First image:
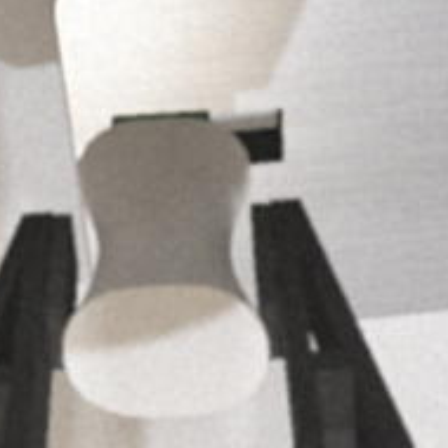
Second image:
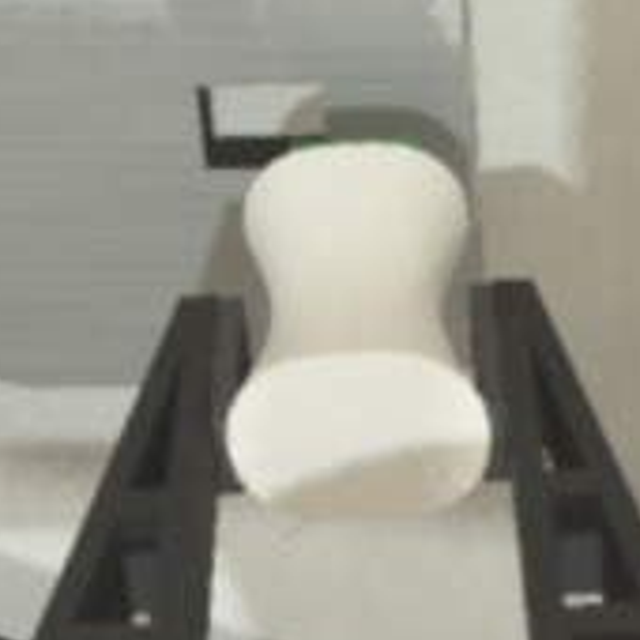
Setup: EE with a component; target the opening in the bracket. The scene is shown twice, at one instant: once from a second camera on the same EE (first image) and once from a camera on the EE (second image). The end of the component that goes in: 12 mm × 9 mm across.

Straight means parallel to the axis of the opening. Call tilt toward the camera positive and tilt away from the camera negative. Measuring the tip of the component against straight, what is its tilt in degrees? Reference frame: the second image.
+5°
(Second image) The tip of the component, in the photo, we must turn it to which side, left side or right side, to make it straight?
right
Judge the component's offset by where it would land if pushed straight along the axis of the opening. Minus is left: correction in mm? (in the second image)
-9.6 mm
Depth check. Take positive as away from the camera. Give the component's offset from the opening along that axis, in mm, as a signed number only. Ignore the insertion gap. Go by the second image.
+1.7
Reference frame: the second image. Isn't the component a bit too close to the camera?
No
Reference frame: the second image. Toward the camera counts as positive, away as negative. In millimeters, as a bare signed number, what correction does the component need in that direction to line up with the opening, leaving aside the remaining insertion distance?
1.7
